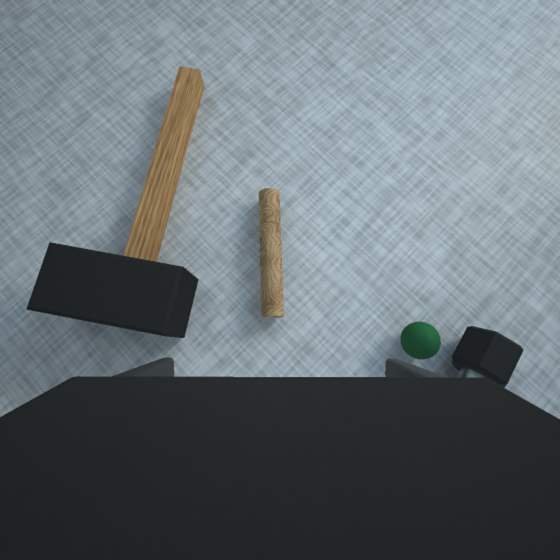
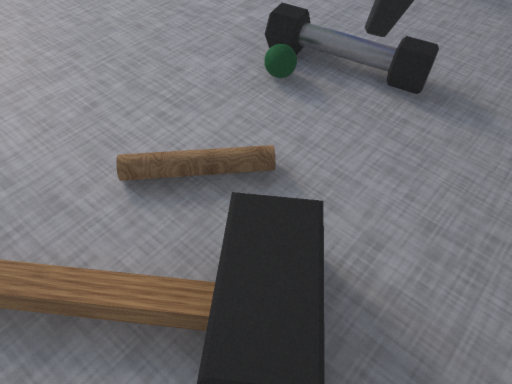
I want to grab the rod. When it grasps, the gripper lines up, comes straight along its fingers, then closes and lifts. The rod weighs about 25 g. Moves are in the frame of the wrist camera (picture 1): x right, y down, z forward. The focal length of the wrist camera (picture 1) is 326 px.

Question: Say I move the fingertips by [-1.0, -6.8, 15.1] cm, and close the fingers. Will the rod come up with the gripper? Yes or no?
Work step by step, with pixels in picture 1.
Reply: Open fingertips: [214, 254] and [323, 254]
Their height above the table: 1.0 cm
Way in: clear.
The fingers overlap it by 1.2 cm from their tips.
Width at the pads: 2.0 cm
Once gripped, the pads press on it head-on.
Weight: about 25 g
Center of mass: [270, 252]
The pads can hold that.
Answer: Yes

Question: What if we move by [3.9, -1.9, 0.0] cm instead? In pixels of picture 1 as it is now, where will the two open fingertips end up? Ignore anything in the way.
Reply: [253, 329] and [464, 330]

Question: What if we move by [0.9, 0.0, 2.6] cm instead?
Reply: [204, 355] and [386, 356]
